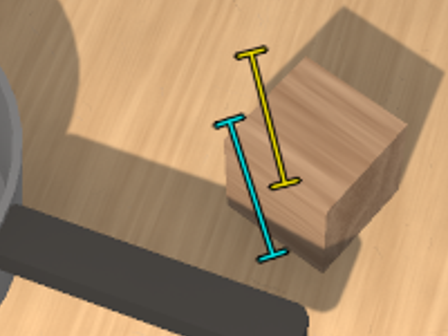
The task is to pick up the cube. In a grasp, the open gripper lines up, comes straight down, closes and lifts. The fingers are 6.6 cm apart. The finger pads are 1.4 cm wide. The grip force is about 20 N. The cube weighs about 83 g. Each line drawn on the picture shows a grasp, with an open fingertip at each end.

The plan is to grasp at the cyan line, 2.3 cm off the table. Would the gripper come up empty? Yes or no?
Yes
